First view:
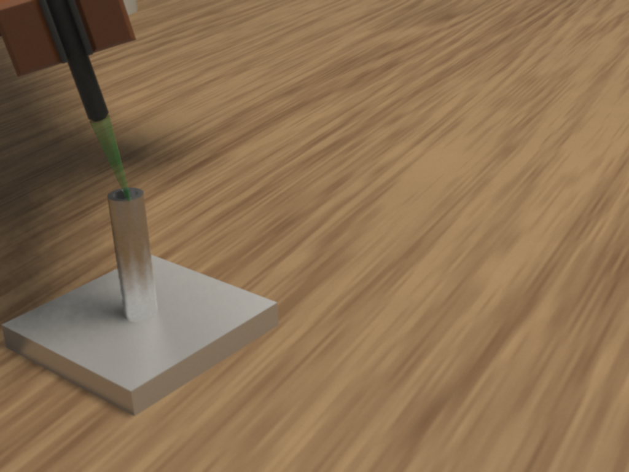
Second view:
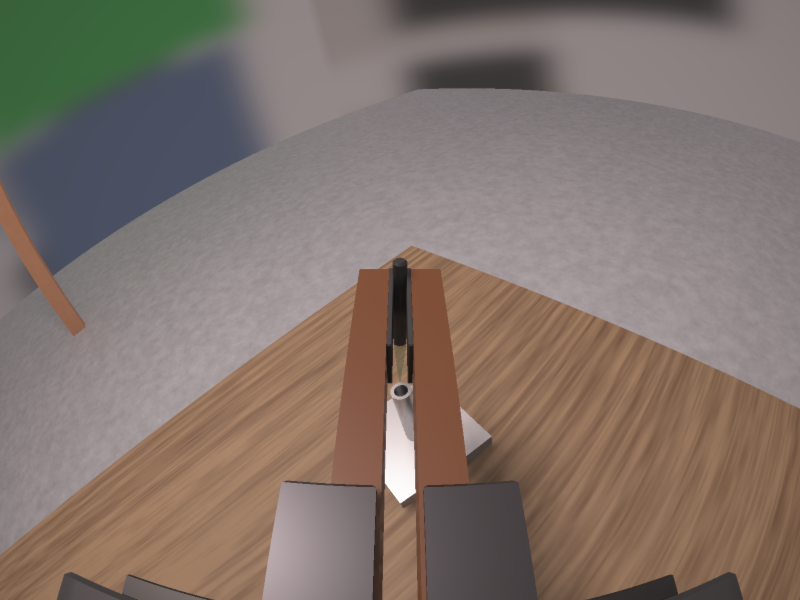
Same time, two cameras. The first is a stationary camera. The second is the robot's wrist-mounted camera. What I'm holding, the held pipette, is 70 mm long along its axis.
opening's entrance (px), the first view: (125, 194)
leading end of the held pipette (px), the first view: (129, 200)
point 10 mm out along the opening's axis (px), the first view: (121, 162)
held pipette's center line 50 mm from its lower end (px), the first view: (69, 36)
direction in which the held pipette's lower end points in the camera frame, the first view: [0.22, 0.85, 0.48]
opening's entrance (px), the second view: (400, 390)
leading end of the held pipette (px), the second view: (400, 381)
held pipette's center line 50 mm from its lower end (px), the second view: (400, 301)
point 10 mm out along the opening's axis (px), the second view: (396, 377)
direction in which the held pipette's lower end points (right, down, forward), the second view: [0.00, 0.79, 0.61]
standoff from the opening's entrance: 0.3 mm
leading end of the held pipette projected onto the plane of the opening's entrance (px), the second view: (400, 381)
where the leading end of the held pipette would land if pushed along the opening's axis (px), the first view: (129, 201)
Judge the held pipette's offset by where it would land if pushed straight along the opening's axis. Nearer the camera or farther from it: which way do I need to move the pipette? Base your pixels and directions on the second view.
Nearer the camera.
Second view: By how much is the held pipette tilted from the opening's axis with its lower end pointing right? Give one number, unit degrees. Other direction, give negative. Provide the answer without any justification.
-11
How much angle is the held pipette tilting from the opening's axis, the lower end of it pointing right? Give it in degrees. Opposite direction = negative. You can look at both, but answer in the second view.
-11
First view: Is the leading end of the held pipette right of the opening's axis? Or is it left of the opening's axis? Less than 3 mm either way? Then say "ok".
ok
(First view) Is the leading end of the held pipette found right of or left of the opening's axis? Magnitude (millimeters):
right, 0.9 mm
